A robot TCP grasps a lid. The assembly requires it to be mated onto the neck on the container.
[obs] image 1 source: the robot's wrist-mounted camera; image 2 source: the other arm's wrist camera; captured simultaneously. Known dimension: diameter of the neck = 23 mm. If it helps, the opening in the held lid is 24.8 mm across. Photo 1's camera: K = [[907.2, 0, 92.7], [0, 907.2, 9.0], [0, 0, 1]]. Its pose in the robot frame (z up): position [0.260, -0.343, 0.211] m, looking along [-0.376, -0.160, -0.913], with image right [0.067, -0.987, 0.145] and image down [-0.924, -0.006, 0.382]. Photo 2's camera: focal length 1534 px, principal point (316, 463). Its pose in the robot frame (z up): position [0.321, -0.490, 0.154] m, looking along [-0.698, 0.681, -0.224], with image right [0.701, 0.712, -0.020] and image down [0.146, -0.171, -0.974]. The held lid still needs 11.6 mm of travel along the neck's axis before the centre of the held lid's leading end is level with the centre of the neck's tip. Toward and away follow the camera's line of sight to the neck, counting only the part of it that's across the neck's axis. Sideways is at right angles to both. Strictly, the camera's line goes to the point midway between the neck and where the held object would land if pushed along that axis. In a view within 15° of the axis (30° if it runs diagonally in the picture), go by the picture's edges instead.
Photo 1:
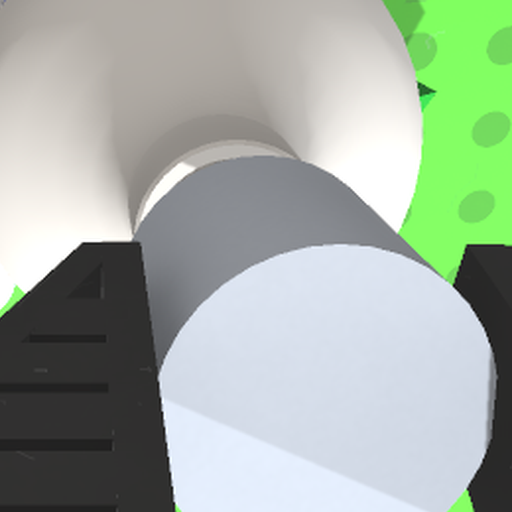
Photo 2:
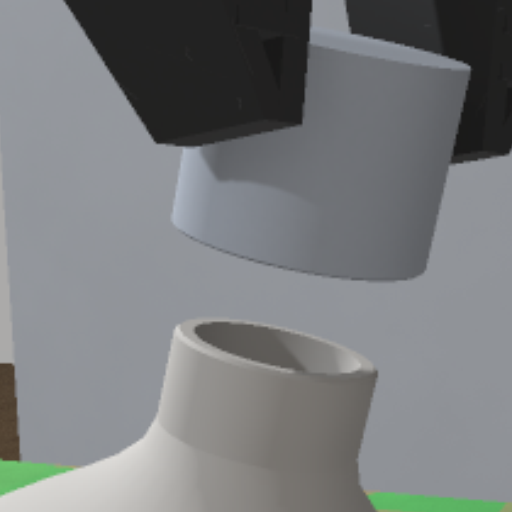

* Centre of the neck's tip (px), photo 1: (234, 236)
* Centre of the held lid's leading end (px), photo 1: (255, 285)
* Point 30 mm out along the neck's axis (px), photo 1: (302, 389)
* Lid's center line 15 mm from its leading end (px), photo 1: (300, 365)
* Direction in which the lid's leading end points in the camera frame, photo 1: [-0.08, -0.16, 0.98]
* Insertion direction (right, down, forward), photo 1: [-0.03, -0.17, 0.98]
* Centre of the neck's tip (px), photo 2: (277, 347)
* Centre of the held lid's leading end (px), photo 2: (299, 244)
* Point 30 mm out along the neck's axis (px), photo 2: (337, 73)
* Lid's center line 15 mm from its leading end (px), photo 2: (326, 106)
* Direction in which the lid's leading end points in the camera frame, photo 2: [-0.19, 0.92, 0.33]
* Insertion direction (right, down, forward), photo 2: [-0.22, 0.93, 0.28]
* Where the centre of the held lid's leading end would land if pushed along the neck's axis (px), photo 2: (276, 346)
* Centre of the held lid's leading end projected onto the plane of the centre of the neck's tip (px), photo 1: (234, 238)
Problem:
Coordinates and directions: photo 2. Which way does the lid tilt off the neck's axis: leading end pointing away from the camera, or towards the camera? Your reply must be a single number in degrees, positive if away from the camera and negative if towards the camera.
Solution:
3
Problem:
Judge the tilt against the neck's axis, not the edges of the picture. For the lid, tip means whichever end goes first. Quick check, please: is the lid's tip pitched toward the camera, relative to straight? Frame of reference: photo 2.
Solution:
No
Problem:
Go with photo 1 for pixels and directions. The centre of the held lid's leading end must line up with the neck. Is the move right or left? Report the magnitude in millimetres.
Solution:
0 mm
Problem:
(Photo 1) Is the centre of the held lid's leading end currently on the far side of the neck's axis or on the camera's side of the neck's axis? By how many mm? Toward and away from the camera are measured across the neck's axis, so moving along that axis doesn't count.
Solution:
0 mm
